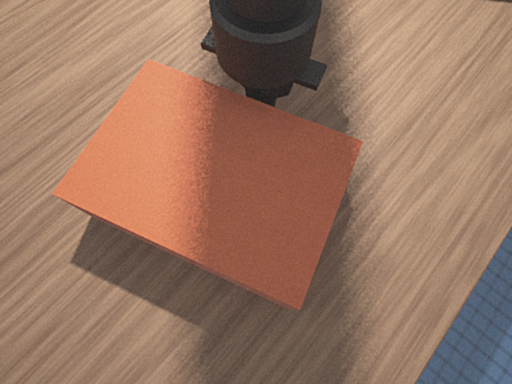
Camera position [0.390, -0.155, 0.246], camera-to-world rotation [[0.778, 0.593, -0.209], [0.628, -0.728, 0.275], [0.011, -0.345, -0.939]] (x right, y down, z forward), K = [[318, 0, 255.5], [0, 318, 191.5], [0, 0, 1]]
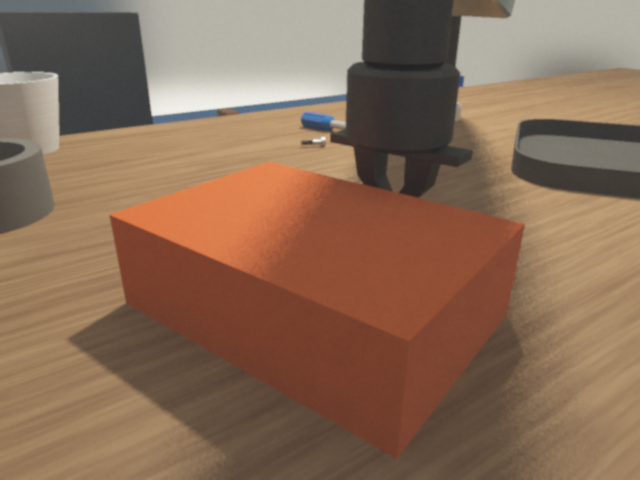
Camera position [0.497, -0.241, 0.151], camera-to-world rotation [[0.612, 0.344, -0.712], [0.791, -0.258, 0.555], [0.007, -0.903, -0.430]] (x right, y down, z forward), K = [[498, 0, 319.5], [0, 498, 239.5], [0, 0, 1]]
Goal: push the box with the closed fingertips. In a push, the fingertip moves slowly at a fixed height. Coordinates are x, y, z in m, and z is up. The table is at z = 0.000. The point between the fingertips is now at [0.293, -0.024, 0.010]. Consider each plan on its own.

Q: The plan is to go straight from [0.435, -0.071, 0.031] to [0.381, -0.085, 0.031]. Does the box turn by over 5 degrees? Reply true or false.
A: false

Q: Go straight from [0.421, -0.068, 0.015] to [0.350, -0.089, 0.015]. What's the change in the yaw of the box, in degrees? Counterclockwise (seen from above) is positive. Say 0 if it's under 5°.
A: 0

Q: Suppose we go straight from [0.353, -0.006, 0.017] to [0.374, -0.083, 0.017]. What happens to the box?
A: It slides, and turns clockwise by about 25° (seen from above).

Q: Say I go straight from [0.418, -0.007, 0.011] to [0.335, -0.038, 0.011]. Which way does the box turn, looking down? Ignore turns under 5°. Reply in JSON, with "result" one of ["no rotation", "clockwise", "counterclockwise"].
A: {"result": "counterclockwise"}

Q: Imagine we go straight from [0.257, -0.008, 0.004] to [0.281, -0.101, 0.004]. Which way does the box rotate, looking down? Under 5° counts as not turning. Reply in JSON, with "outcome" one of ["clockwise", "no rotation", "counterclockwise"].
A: {"outcome": "counterclockwise"}

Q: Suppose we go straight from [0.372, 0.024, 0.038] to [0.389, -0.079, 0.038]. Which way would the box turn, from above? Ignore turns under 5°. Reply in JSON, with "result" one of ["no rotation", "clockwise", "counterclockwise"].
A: {"result": "clockwise"}
